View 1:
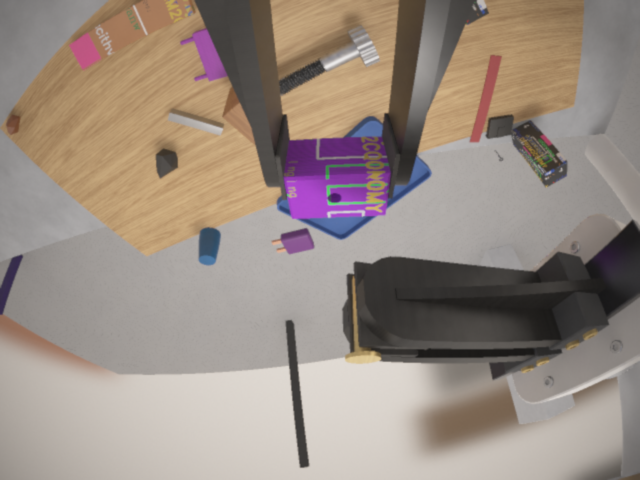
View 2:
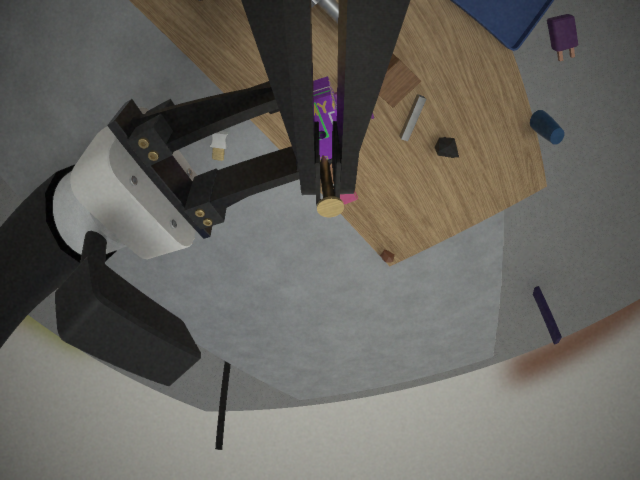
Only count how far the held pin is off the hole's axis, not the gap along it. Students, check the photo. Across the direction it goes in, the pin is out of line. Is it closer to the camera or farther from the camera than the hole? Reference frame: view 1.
Farther

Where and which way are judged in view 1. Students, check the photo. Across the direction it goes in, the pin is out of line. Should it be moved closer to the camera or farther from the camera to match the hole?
Closer

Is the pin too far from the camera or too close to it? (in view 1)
Too far from the camera, by 1.9 mm.

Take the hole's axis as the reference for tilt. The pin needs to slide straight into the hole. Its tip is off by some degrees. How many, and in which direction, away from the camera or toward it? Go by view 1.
2 degrees, toward the camera.

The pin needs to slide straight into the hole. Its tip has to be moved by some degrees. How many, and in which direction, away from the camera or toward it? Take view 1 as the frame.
2 degrees, away from the camera.

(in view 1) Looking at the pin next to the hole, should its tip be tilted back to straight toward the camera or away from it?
Its tip should be tilted back away from the camera.

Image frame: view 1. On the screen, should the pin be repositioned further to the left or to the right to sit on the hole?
It should be repositioned further to the left.

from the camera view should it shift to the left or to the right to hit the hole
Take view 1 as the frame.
to the left

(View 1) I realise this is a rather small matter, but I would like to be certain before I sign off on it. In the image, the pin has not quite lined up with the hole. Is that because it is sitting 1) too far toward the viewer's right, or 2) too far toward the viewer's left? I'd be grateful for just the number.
1
